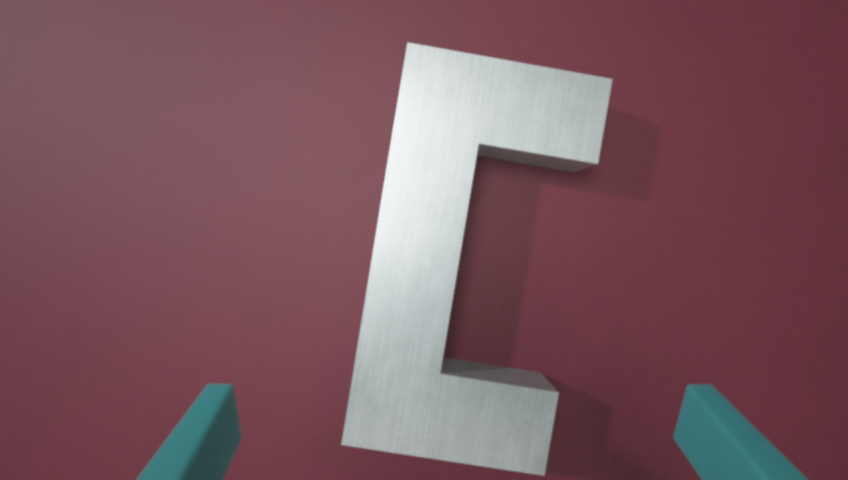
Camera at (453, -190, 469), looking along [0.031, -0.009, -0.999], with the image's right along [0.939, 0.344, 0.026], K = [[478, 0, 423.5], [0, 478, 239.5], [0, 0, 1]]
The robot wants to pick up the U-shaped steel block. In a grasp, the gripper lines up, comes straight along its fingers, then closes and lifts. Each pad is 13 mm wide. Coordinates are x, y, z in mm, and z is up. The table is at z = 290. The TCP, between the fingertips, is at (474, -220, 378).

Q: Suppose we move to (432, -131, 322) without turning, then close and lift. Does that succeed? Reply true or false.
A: false

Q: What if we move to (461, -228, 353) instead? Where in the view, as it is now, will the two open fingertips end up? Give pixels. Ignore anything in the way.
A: (215, 389) and (564, 389)

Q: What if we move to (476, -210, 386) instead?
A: (253, 382) and (737, 383)
